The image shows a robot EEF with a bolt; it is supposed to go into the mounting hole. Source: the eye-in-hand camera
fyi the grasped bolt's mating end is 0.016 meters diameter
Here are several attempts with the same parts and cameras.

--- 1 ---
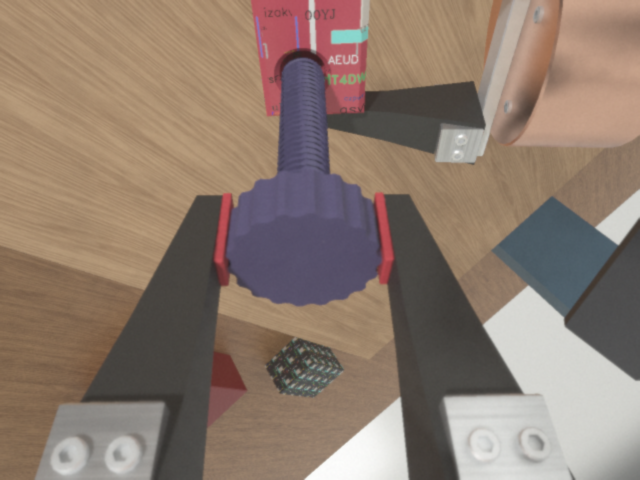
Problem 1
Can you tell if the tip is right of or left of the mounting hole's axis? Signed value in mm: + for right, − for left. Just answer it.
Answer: 0.0
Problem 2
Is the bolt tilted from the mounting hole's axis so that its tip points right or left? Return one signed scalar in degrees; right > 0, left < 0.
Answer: 0
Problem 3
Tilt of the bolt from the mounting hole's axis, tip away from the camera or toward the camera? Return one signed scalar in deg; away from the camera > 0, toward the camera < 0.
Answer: 0
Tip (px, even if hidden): (302,77)
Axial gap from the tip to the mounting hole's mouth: 1.2 mm

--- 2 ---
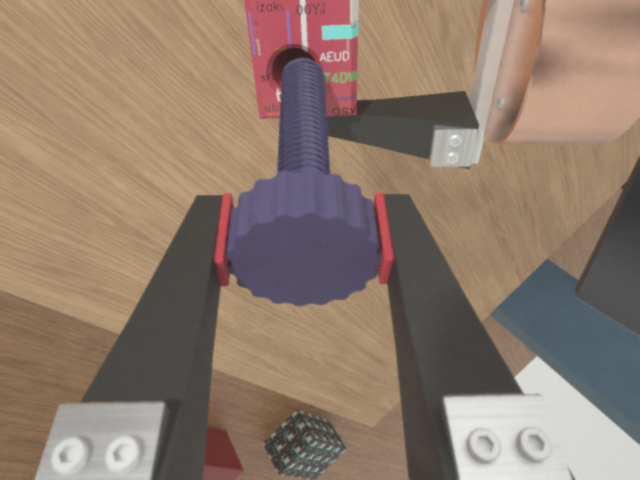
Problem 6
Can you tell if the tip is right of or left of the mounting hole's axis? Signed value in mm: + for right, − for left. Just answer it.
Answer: 3.0
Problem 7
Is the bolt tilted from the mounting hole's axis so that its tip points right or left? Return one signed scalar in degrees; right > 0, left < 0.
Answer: 0
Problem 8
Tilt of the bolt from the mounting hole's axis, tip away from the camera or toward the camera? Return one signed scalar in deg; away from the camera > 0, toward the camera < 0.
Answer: -9
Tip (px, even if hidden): (302,77)
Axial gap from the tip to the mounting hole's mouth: 3.5 mm

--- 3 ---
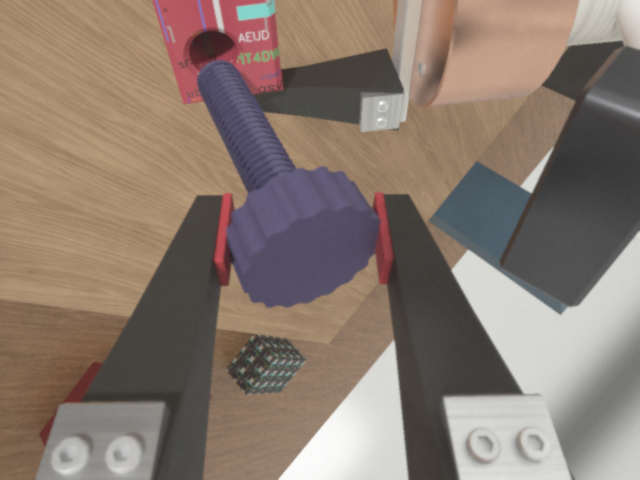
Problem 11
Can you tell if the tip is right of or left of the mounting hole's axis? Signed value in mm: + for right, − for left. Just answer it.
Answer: 0.2
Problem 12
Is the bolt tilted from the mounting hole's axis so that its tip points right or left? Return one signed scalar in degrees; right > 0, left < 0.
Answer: -12
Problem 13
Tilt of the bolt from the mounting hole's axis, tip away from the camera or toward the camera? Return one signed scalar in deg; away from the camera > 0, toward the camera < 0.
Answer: -1
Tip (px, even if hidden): (218,79)
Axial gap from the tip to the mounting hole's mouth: 7.0 mm

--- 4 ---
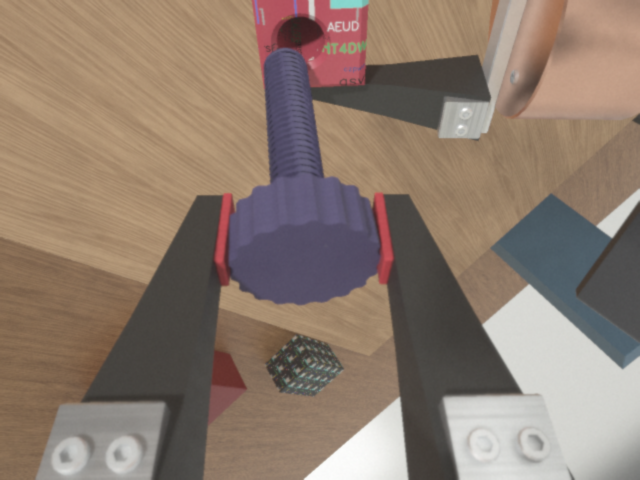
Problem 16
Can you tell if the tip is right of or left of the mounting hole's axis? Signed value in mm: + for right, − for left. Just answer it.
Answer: -5.5
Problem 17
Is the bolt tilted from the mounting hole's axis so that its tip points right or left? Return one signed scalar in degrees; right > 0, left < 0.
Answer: -5
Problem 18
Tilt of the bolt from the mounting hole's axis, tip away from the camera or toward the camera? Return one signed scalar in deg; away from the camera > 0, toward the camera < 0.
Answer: -3
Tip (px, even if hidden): (285,67)
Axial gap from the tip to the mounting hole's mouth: 4.1 mm

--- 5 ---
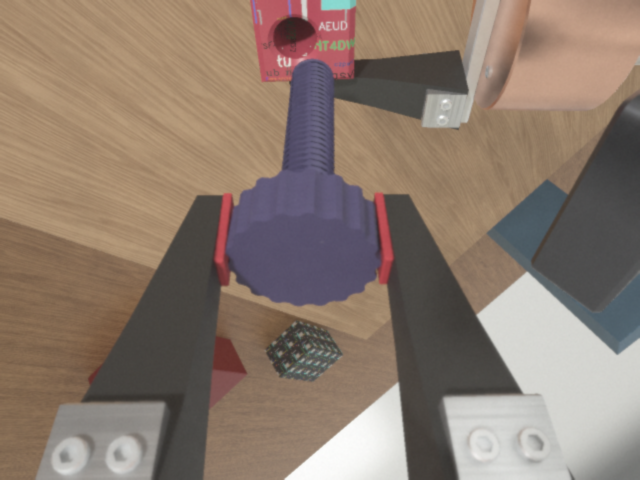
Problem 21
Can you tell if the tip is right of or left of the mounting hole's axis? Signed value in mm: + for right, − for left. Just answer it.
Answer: 6.5
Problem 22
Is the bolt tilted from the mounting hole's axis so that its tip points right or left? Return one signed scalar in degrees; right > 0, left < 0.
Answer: 3
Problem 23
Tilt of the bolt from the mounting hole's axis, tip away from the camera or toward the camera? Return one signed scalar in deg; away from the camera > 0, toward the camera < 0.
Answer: 2
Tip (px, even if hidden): (312,77)
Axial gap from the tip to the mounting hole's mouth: 20.7 mm
